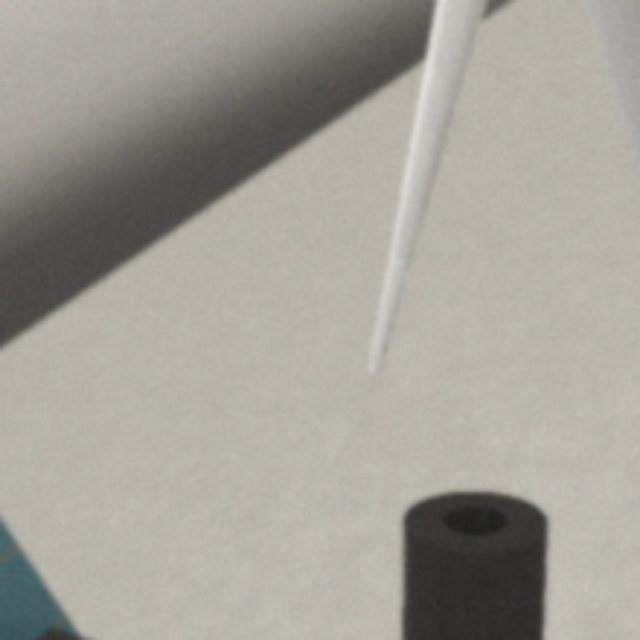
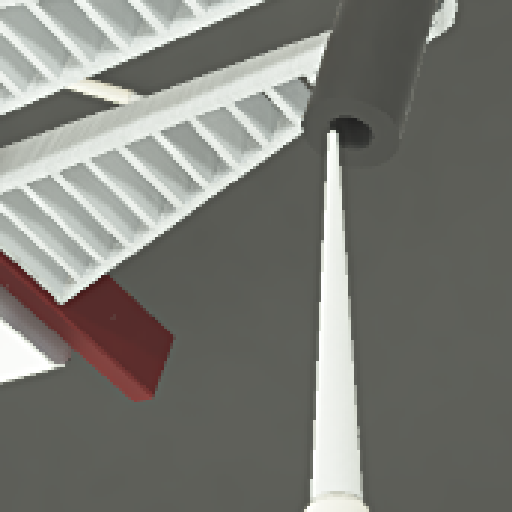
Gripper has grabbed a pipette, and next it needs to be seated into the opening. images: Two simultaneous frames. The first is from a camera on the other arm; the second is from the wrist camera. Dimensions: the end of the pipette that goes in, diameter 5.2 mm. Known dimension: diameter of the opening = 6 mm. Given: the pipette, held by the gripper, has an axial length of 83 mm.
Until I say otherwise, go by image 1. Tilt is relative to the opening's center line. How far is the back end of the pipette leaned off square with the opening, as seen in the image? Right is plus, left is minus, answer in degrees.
12.8°

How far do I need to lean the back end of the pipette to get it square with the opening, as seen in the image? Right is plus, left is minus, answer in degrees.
-12.8°

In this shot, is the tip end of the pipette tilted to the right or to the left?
It's tilted to the left.

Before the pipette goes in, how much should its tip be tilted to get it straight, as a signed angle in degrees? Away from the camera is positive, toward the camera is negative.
+6.7°

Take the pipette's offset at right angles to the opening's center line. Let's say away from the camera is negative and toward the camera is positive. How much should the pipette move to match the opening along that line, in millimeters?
+7.2 mm

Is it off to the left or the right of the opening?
left

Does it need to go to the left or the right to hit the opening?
right

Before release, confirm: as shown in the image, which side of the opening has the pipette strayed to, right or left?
Left
